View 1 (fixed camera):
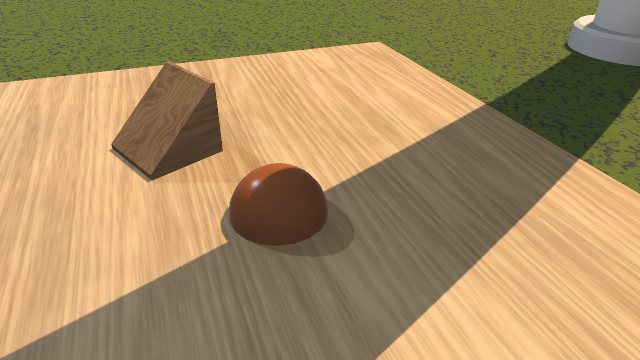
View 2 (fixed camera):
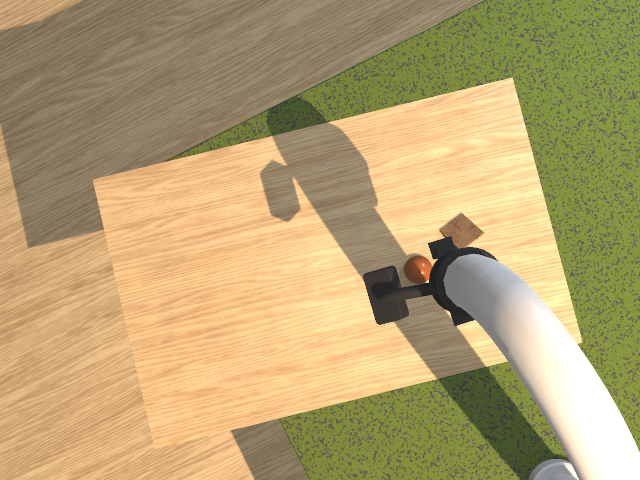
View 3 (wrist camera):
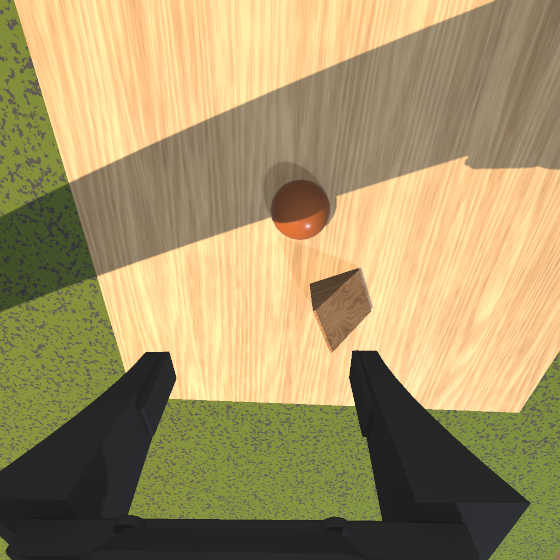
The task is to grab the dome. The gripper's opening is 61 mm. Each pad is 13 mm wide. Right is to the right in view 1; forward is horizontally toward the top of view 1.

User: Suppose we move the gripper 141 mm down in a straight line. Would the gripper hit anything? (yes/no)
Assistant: yes
